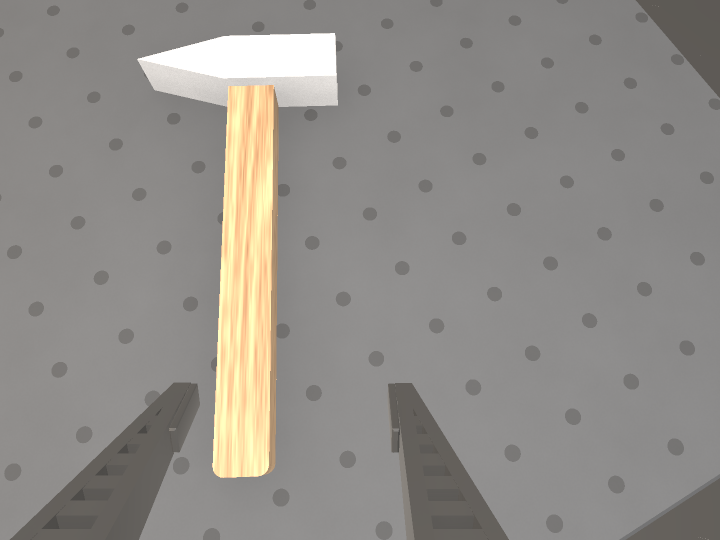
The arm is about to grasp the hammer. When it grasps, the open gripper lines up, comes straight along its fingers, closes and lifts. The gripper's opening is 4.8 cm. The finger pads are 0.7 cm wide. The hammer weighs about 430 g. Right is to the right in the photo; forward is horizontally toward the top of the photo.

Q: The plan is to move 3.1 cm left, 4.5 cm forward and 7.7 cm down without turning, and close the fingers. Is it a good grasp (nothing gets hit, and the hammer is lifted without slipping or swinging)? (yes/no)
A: no
